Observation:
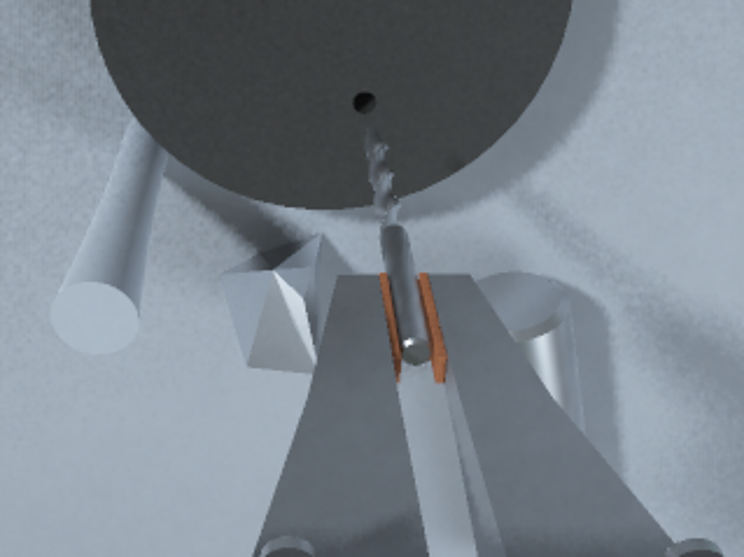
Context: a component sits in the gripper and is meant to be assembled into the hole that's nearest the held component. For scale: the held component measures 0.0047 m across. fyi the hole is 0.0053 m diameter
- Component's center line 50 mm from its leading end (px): (401, 274)
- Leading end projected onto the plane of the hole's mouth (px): (365, 88)
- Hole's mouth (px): (364, 102)
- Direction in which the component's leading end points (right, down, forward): [0.03, -0.48, 0.88]
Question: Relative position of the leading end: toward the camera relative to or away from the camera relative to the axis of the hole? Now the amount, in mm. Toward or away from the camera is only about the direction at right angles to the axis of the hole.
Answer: Toward, 3.3 mm
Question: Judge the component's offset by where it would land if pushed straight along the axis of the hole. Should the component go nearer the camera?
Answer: No
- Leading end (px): (374, 137)
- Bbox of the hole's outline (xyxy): [352, 91, 376, 113]
